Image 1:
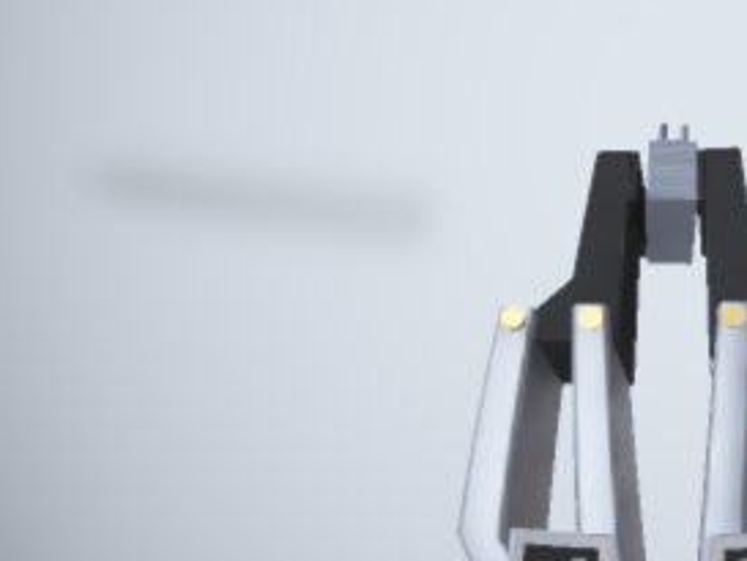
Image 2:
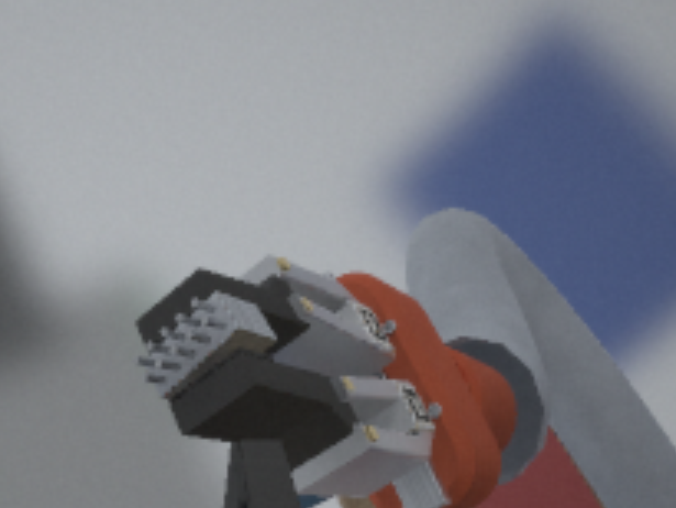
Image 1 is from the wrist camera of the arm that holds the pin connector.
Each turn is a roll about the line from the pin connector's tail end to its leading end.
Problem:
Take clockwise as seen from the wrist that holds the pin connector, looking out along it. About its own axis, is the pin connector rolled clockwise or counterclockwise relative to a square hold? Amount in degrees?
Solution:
clockwise, 6°
